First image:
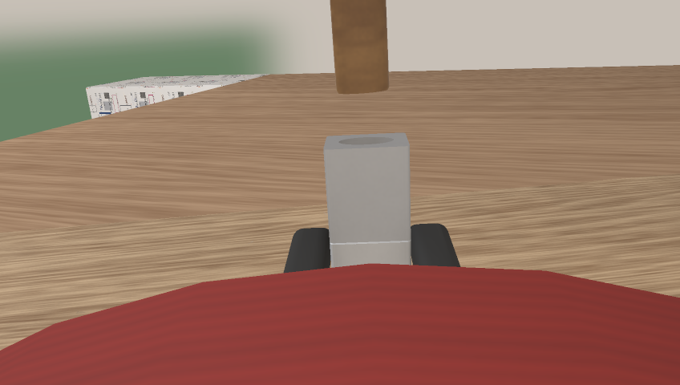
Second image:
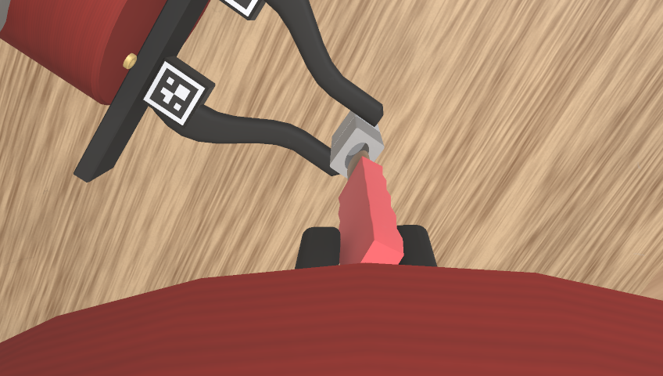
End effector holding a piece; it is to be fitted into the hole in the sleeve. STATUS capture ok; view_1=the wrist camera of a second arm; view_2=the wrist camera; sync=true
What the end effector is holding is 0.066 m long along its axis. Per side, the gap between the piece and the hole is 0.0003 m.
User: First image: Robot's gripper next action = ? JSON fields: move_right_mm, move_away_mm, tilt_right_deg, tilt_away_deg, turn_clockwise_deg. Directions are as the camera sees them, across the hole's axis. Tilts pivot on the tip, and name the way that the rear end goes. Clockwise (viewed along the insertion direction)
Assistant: {"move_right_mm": 0.2, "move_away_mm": 0.0, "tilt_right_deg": 1, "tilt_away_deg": 0, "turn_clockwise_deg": 7}

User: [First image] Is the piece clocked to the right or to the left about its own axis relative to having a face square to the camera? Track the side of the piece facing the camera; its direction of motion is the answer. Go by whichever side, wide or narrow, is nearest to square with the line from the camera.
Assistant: Right

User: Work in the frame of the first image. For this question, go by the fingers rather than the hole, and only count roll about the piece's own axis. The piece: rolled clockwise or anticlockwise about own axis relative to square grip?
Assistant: Clockwise

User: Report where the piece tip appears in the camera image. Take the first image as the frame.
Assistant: (362, 91)

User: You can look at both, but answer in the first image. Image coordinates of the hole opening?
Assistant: (366, 140)

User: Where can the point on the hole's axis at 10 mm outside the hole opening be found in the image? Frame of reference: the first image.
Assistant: (363, 84)

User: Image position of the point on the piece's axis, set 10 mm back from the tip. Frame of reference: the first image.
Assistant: (359, 31)

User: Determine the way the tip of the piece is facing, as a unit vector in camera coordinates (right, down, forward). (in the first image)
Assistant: [0.07, 0.94, 0.33]

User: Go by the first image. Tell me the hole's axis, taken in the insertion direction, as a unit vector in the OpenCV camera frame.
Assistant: [0.05, 0.94, 0.32]

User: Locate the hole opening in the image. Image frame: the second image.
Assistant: (356, 156)

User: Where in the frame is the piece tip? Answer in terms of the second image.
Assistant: (358, 164)

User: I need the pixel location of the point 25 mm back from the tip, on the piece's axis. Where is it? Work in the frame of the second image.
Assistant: (361, 193)

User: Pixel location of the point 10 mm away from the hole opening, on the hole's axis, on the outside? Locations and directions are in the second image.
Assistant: (357, 166)

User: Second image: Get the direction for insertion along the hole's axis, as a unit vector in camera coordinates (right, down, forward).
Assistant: [0.01, -0.34, 0.94]

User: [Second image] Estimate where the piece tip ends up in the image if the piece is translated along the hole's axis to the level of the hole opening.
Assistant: (357, 156)

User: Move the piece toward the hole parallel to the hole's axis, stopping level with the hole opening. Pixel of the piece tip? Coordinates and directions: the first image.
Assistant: (365, 140)

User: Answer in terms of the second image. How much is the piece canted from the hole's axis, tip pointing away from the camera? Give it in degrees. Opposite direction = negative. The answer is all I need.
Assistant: 1

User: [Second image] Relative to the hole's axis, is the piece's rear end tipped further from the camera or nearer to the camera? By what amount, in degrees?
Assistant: 1 degree nearer
